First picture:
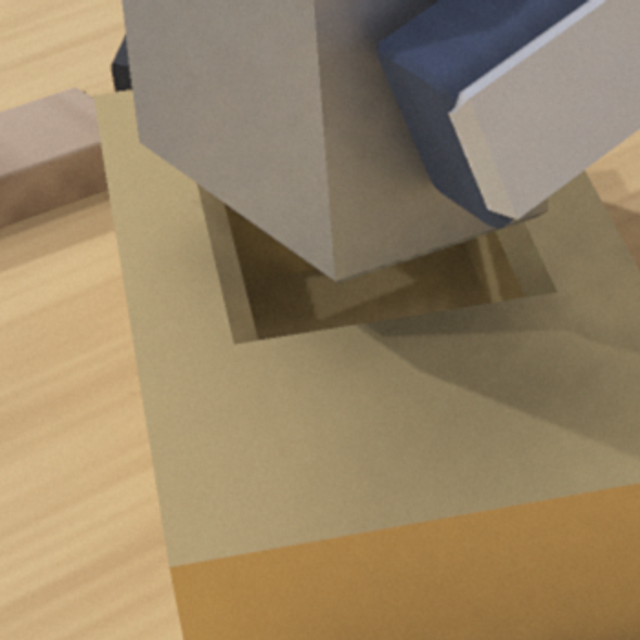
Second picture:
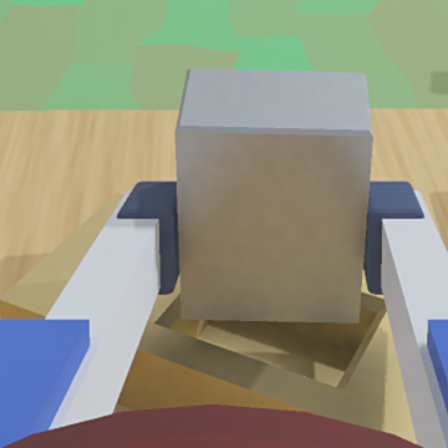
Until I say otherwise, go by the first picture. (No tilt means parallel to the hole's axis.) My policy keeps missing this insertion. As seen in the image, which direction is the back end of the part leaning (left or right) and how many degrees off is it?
Right, 3 degrees
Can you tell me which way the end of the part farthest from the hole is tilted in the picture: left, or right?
Right
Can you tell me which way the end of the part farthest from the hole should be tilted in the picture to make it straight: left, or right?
Left
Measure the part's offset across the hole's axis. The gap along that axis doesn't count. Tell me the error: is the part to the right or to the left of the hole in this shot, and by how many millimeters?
To the left, 1 millimeter
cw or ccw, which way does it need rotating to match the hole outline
cw
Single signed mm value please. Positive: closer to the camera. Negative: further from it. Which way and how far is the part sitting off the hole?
2
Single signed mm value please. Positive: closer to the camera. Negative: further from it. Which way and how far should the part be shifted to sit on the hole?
-2
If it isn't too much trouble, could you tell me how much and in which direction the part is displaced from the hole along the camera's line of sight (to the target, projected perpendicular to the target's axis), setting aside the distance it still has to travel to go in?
2 mm toward the camera
